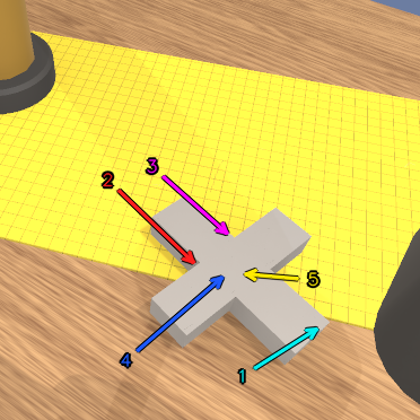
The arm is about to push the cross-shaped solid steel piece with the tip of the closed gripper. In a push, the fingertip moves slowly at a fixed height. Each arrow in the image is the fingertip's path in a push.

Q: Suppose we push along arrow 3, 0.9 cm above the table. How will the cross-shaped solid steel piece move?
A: It slides along with almost no turn.
